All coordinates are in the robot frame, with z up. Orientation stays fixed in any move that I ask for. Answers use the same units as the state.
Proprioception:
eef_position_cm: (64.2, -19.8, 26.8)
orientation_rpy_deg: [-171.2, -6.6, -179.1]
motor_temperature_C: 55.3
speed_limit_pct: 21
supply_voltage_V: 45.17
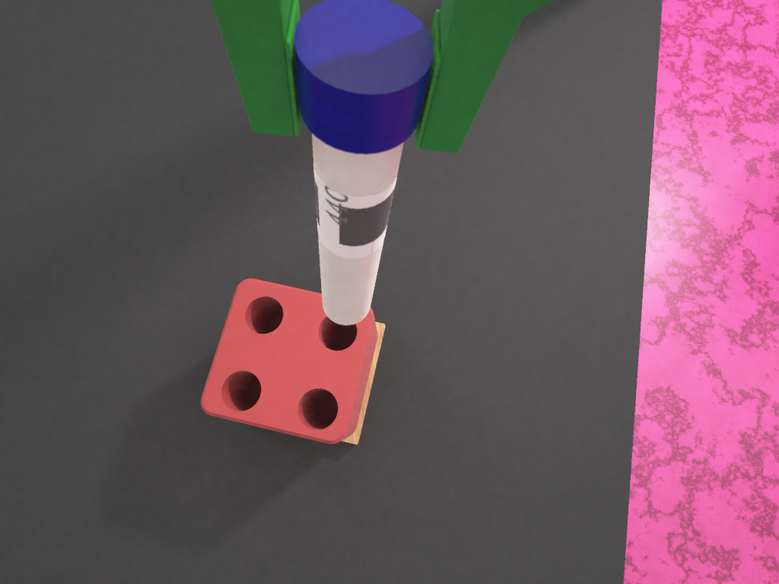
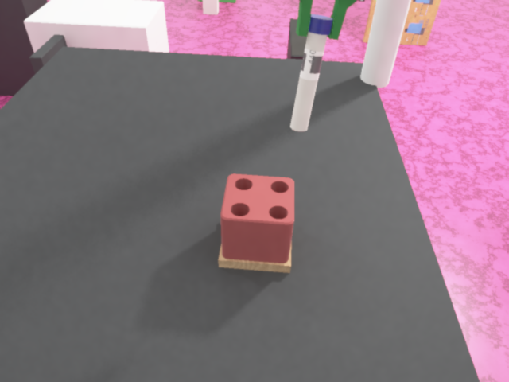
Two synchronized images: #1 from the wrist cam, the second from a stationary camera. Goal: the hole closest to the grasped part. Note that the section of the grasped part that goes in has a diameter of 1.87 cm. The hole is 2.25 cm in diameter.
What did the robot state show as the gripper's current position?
(64.2, -19.8, 26.8)
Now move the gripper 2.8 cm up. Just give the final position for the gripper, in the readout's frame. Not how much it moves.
(64.2, -19.8, 29.6)
